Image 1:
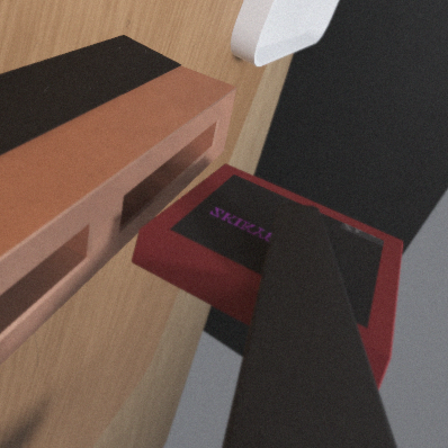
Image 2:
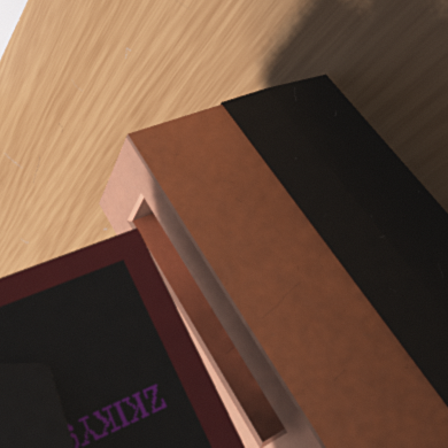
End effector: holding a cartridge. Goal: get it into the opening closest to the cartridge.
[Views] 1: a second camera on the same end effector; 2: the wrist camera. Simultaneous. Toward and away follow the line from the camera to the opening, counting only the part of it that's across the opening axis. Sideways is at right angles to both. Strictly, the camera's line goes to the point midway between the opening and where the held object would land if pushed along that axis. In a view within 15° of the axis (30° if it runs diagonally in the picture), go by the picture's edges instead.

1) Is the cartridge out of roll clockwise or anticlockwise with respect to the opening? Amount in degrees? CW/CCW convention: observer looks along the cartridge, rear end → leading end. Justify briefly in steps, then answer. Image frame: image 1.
Across its leading end, its midline runs from (181, 218) to (189, 189)
Matched to the opening, that would run from (183, 216) to (187, 191)
So it's rolled about 10° clockwise
So: Clockwise, 10°
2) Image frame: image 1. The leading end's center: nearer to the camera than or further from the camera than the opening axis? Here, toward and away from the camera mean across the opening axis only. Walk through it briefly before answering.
Image 1: leading end at (185, 204), opening at (177, 167)
Image 2: leading end at (188, 354), opening at (197, 312)
Let g be the gap along the axis, d the offset away from image 1's camera, and s the offset downward in image 1
s ≈ 7.4 mm
In image 1 it looks 6.1 mm out along the axis: 0.93 g + 0.38 d - 0.01 s = 6.1
In image 2 it looks 5.2 mm across the axis (down is positive): -0.87 d + 0.49 s = 5.2
Solving: g = 7.4 mm, d = -1.8 mm
So: Nearer
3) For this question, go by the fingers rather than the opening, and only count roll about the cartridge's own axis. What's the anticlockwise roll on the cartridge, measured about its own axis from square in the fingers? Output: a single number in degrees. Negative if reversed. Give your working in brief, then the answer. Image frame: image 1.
Across its leading end, its midline runs from (181, 218) to (189, 189)
Square in the fingers, that would run from (185, 213) to (185, 194)
So it's rolled about 28° clockwise
So: -28
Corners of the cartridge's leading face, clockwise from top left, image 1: (138, 228), (224, 163), (218, 187), (130, 261)
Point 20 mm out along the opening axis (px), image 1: (242, 196)
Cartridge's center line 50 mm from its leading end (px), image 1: (372, 293)
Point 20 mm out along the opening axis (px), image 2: (96, 356)
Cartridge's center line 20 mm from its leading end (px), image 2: (78, 403)
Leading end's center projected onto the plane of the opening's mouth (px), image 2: (226, 337)
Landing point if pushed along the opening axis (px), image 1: (161, 192)
